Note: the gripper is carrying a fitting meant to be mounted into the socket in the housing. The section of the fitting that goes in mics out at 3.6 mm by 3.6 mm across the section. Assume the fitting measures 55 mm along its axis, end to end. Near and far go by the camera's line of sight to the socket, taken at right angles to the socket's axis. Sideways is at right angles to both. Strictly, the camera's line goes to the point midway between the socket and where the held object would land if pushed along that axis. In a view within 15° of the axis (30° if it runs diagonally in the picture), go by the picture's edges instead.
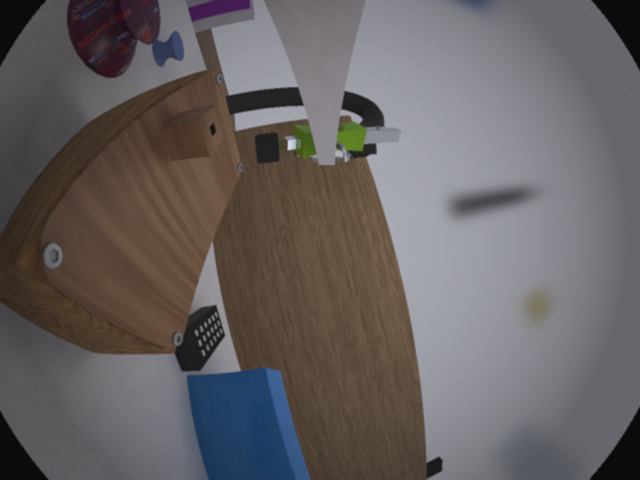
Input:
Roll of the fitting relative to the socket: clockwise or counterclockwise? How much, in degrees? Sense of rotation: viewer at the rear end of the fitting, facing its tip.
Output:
Unclear from this view: somewhere between 35° clockwise and 11° counterclockwise. I'd look again from closer, or from another side.
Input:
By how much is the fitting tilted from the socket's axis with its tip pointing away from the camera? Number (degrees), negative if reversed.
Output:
-33
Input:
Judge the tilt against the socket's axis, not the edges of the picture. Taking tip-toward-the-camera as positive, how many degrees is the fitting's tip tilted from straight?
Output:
33 degrees
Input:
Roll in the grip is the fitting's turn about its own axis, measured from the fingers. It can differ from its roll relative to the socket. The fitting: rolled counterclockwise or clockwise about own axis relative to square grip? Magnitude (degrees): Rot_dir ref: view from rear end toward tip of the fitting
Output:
Can't tell exactly from this view: somewhere between 50° clockwise and 4° clockwise. A closer look or another angle would help.
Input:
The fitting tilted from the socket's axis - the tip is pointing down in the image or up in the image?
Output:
down
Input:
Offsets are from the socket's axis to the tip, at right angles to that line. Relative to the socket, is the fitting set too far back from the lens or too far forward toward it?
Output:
Too far back from the lens, 2.1 mm.
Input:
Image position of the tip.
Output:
(285, 143)
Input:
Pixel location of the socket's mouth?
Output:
(212, 129)
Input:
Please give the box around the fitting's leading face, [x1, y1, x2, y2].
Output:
[283, 136, 288, 150]
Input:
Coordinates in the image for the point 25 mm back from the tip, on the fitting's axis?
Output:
(345, 136)
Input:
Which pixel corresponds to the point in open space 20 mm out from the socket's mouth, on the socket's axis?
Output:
(266, 123)
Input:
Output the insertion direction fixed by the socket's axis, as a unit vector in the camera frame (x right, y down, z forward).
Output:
[-1.00, -0.03, 0.03]
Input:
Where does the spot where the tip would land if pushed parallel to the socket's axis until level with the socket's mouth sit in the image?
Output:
(216, 147)
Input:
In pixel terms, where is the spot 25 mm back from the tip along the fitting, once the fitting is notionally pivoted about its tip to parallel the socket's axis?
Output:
(360, 145)
